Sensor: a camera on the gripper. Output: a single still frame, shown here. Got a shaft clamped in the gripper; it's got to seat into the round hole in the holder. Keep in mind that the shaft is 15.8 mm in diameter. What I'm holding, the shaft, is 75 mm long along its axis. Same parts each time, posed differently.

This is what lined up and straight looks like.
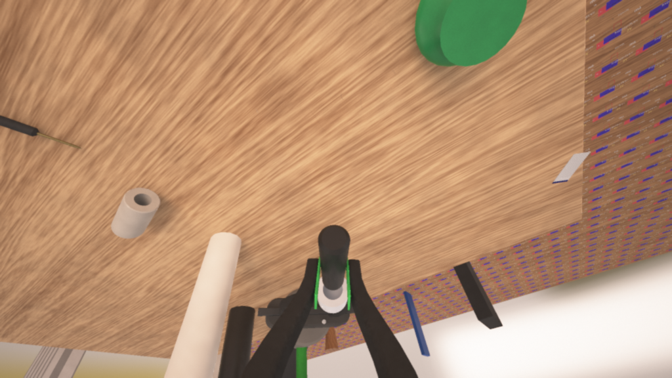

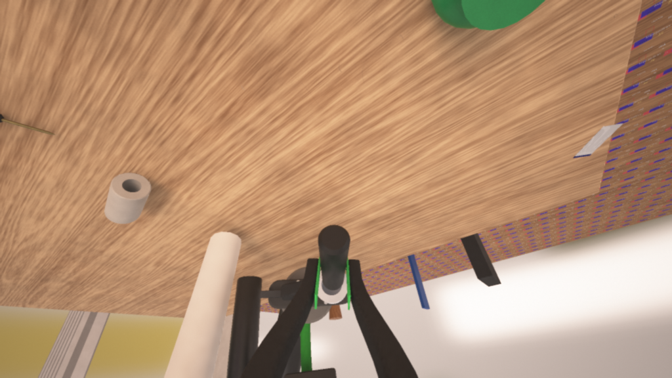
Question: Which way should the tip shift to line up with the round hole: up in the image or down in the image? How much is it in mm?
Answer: Down, 1.5 mm
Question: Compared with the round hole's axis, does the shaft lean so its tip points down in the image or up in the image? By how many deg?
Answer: Down, 9°
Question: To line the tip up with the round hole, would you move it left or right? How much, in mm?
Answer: Left, 1.4 mm
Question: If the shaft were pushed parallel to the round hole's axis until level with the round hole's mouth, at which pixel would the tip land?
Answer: [333, 282]

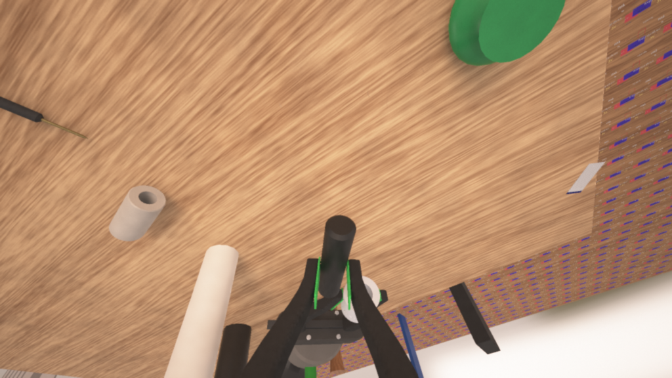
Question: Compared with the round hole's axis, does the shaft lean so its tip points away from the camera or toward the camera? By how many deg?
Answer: Toward, 6°
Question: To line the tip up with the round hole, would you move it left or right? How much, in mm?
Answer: Right, 24.4 mm
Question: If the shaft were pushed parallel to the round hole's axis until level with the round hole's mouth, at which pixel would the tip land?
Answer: [328, 292]

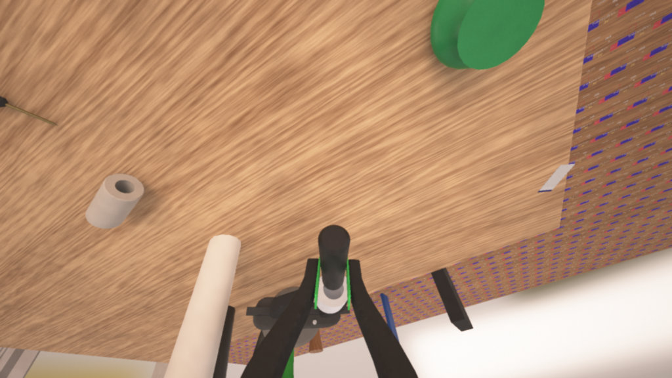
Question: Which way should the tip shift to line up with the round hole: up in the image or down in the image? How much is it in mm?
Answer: Down, 1.2 mm
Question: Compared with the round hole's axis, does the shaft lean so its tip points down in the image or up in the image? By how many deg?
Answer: 0°
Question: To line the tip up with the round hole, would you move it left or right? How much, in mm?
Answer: Right, 2.5 mm
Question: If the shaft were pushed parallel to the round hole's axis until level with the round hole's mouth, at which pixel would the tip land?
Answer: [330, 286]

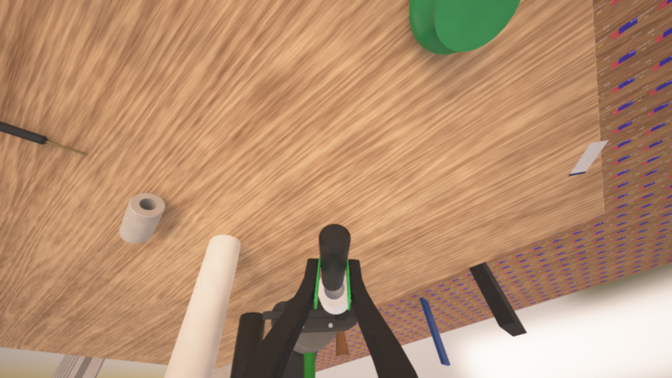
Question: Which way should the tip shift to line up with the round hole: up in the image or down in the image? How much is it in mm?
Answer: Down, 0.1 mm
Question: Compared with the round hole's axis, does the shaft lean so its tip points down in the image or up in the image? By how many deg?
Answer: Up, 1°
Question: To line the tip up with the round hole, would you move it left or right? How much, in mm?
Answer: Right, 0.2 mm
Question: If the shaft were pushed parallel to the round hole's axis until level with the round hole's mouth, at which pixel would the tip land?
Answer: [333, 288]

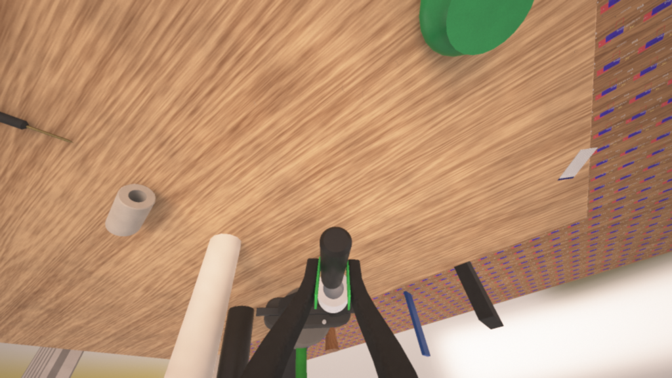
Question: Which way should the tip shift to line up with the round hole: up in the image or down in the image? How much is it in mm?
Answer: Down, 2.1 mm
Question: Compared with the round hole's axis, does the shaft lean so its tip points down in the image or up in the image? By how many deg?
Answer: Up, 2°
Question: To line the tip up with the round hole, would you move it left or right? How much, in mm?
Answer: Right, 1.4 mm
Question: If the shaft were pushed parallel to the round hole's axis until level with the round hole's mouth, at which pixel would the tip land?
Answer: [331, 285]

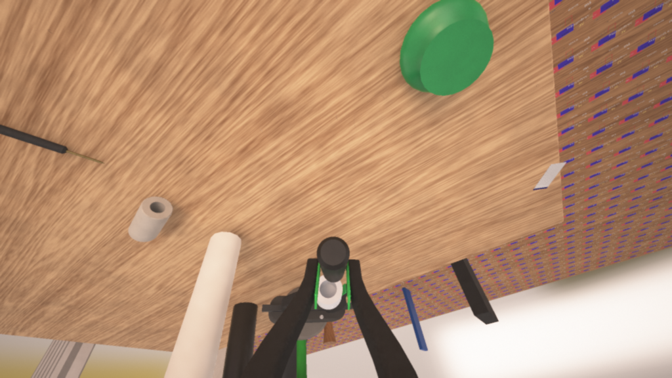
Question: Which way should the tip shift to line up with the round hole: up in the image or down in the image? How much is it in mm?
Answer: Up, 0.9 mm
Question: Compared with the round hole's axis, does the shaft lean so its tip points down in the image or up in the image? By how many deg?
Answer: Up, 9°
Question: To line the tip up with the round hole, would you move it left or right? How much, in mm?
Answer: Left, 4.6 mm
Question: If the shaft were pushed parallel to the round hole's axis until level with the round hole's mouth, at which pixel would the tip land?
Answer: [333, 289]

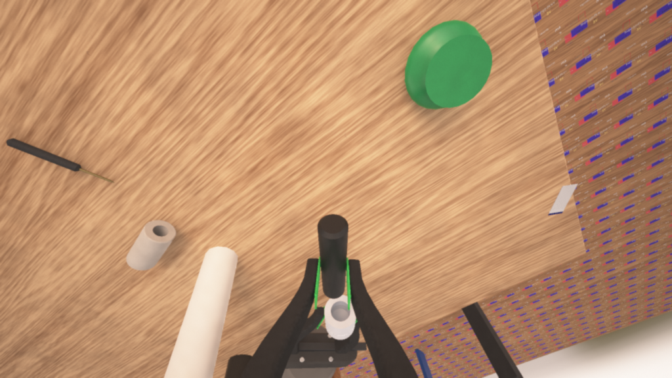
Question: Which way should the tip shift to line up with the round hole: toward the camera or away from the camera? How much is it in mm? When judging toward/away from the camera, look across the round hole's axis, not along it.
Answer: Away, 1.3 mm
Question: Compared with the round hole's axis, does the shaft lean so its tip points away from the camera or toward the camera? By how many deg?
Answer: 0°
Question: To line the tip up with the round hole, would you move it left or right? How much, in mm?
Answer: Right, 5.4 mm
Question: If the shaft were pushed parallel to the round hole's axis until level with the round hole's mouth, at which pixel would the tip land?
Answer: [334, 312]
